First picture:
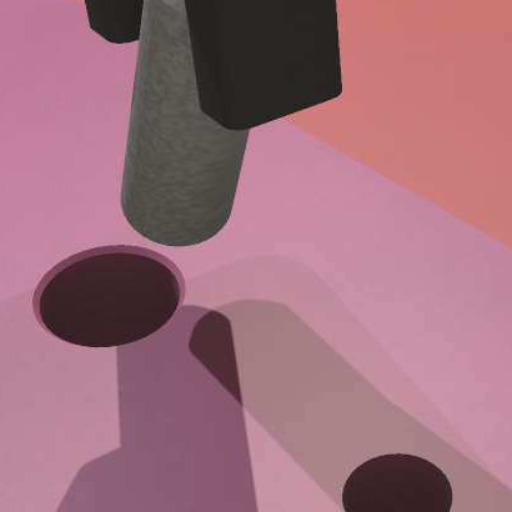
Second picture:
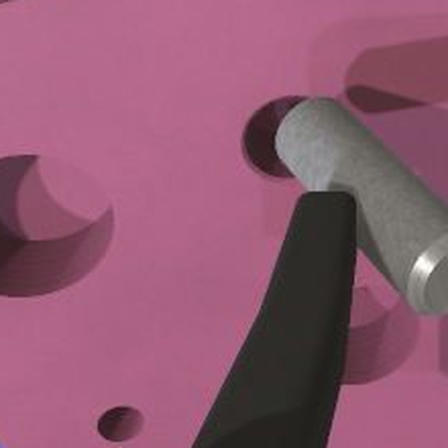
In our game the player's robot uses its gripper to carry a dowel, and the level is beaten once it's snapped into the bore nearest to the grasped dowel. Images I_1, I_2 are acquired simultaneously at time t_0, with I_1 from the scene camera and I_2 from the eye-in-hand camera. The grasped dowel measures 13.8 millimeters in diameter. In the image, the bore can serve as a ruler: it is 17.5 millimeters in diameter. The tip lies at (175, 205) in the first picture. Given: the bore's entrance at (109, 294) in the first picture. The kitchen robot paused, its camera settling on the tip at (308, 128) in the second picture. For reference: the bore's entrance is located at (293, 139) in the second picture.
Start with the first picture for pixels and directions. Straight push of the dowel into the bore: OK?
No. Tilt the dowel's back end 7 degrees to the left and 20 degrees away from the viewer, pivoting on its tip. Shift the dowel 9.2 mm to the left and 1.5 mm toward the viewer. Then push it straight in.

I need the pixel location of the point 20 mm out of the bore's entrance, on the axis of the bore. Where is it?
(94, 169)

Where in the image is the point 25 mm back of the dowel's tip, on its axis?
(196, 88)

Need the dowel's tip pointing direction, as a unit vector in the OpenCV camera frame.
[-0.24, 0.60, 0.76]

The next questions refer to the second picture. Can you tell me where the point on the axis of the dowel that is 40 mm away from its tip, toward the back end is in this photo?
(428, 252)

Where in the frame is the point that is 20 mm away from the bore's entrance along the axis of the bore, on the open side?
(301, 201)

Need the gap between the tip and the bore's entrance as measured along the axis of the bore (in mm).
11.9 mm

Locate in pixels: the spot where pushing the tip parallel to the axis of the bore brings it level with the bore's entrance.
(303, 95)

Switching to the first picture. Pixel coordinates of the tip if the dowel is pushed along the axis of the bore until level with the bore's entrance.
(181, 277)
